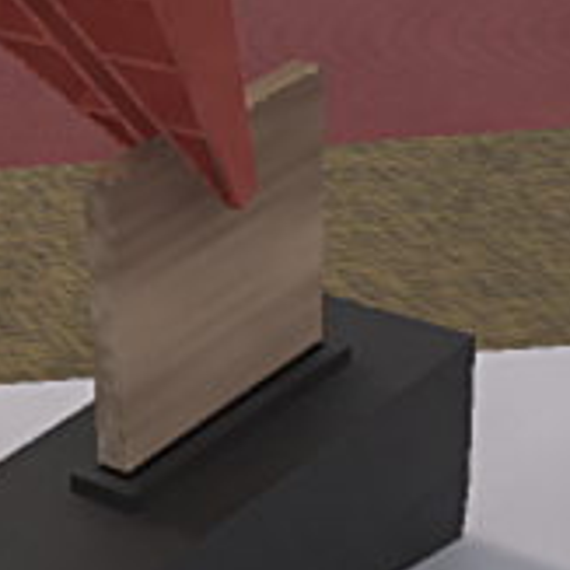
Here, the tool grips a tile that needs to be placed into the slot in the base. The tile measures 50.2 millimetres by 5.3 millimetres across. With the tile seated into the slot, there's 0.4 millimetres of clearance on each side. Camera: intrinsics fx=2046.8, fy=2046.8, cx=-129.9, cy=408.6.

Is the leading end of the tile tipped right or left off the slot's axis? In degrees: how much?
0°
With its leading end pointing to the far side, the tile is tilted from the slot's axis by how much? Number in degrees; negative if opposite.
0
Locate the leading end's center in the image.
(215, 398)
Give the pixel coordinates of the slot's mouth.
(216, 404)
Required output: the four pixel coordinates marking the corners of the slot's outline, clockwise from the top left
(96, 468), (294, 335), (326, 344), (128, 481)
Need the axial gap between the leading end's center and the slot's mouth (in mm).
1 mm
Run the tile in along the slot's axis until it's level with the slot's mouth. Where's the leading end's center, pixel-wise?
(215, 404)
